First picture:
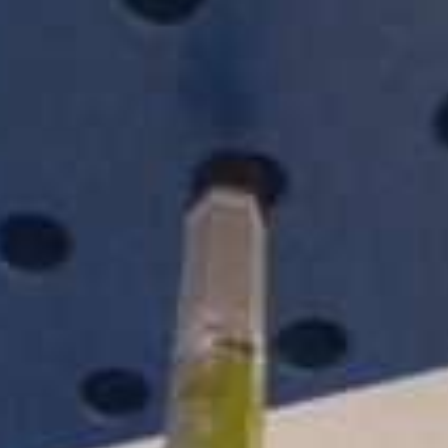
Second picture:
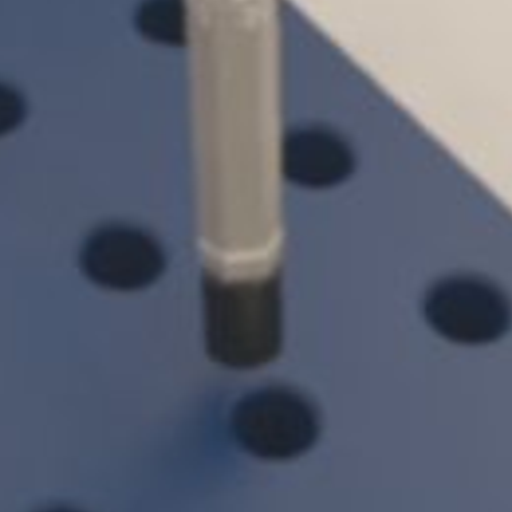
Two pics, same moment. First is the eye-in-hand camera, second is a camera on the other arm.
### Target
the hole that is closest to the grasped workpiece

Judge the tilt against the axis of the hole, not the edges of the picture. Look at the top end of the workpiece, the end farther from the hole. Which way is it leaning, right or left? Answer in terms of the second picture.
Left
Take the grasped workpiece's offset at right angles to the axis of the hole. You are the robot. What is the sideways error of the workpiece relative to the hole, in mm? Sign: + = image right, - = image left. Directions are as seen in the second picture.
-5 mm
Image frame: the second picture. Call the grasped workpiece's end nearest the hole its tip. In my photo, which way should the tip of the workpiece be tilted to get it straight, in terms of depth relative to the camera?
Away from the camera
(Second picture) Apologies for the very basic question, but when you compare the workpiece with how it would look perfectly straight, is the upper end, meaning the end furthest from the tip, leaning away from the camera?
Yes
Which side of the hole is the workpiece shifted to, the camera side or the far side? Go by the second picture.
The far side, 5 mm.
